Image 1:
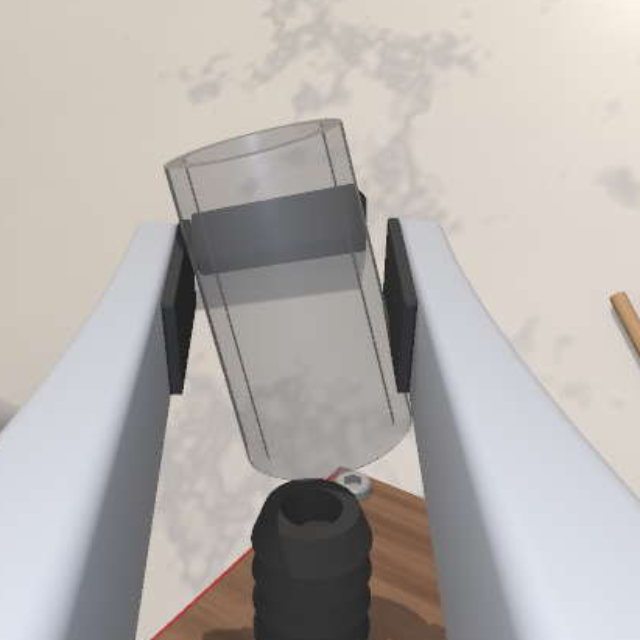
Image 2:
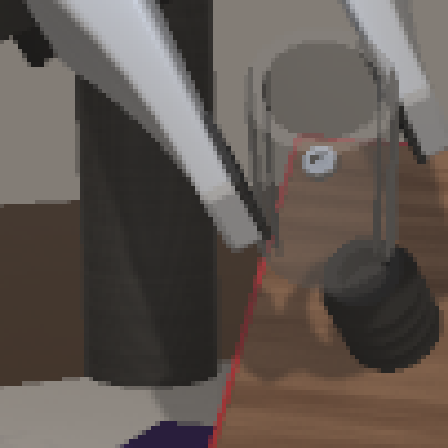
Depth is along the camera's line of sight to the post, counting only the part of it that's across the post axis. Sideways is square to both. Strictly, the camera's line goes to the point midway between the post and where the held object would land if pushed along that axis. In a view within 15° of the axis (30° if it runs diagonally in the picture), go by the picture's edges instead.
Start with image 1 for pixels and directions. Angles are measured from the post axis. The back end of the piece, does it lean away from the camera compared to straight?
Yes
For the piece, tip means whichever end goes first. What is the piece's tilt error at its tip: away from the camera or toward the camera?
The tip is off by 5° toward the camera.
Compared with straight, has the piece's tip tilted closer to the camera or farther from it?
Closer to the camera.
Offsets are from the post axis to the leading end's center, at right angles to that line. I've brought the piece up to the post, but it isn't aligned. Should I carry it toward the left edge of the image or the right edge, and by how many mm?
The left edge, 2.3 mm
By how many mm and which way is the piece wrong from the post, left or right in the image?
2.3 mm right
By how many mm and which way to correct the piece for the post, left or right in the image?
2.3 mm left
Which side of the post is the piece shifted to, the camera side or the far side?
The camera side, 1.3 mm.
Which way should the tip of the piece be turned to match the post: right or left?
Left
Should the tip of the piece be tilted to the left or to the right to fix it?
The tip should be tilted to the left.
